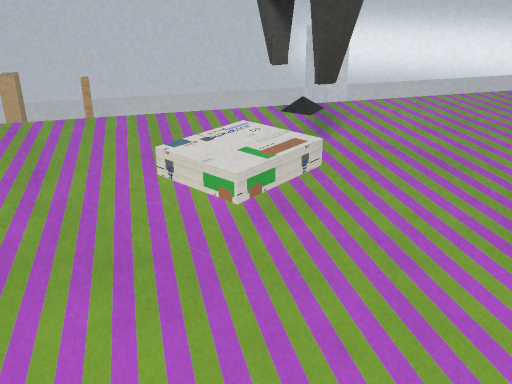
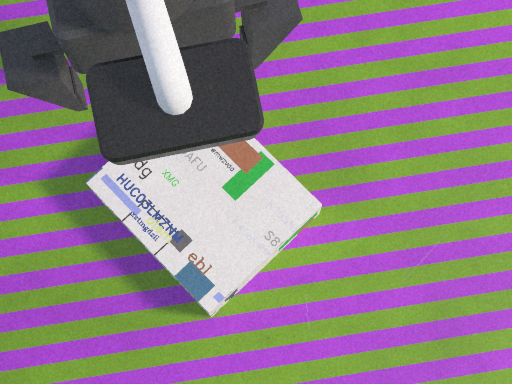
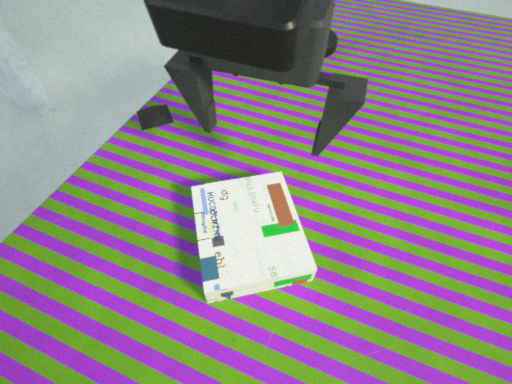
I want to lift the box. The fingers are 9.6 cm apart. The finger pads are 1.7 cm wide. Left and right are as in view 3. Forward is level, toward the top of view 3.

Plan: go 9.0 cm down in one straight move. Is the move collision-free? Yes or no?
No
